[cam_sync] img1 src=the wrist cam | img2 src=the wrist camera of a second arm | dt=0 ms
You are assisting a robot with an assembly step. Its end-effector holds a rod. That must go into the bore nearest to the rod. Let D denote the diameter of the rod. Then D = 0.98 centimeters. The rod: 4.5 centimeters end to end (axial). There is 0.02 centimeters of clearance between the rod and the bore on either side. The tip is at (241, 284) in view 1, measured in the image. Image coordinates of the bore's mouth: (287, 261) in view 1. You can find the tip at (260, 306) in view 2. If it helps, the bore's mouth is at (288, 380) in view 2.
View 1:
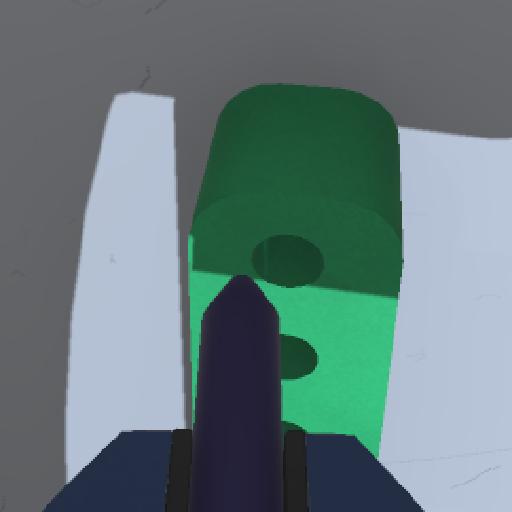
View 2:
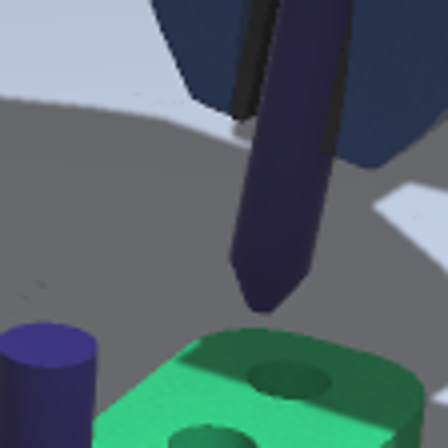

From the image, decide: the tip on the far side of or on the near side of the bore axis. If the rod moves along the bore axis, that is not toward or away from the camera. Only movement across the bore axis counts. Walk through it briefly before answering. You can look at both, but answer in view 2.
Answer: View 2: tip at (260, 306), bore at (288, 380)
View 1: tip at (241, 284), bore at (287, 261)
Let g be the gap along the axis, d the offset away from view 2's camera, and s the offset to the right in view 2
s ≈ -4.0 mm
In view 2 it looks 8.3 mm out along the axis: 0.9 g + 0.44 d = 8.3
In view 1 it looks 3.5 mm out along the axis: 0.73 g - 0.61 d - 0.3 s = 3.5
Solving: g = 7.0 mm, d = 4.6 mm
So: far side
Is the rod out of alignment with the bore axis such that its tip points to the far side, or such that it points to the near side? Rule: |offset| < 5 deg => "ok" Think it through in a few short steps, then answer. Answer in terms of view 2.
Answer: If it were straight, the rod would be seen about 65° from end-on
It's seen about 64° from end-on
Its tail end leans 65 - 64 = 1° to the near side, so its tip points to the far side
So: ok
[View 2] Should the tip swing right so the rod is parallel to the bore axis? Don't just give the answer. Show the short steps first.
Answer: Tip at (260, 306)
30 mm back along its center line: (308, 76)
If it were straight, that would be at (279, 69)
The difference has a component of 29.1 px right
At about 8.69 px/mm, that's 29.1 / 8.69 = 3.3 mm
Its tail end leans asin(3.3 / 30) = 6° that way, so its tip points left
So: yes
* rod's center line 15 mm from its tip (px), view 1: (238, 386)
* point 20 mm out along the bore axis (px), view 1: (272, 391)
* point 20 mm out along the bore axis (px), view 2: (302, 223)
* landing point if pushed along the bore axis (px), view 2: (256, 359)
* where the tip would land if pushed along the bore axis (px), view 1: (248, 244)
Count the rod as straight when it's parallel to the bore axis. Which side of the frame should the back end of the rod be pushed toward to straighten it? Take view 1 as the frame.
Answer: Left
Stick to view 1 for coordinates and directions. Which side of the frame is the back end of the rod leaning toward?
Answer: Right
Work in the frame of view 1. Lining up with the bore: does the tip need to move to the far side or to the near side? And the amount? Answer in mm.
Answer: 2.2 mm to the far side
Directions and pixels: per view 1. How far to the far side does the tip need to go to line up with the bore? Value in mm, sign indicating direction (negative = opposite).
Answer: 2.2
